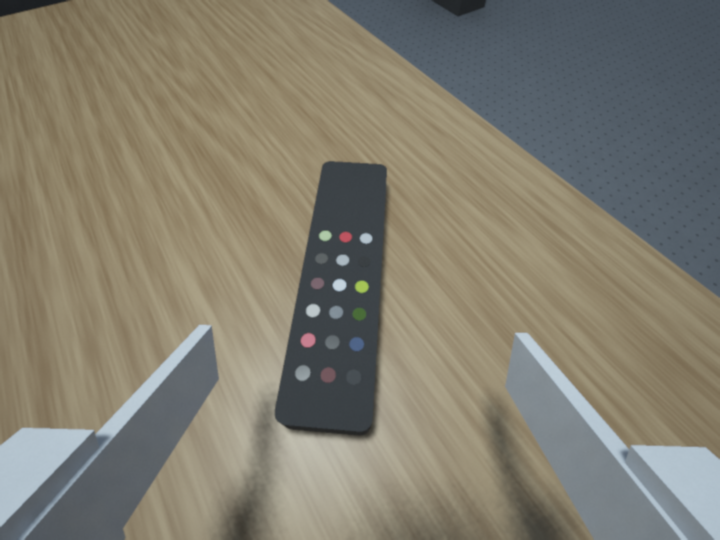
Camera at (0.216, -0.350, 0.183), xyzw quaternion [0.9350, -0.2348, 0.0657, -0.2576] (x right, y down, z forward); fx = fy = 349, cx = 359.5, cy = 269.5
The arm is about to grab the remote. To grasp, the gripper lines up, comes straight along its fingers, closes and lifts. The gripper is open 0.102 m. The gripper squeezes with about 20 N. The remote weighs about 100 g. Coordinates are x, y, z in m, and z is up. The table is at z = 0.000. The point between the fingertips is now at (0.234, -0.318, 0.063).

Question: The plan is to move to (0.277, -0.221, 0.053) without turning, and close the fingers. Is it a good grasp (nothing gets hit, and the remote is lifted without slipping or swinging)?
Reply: No
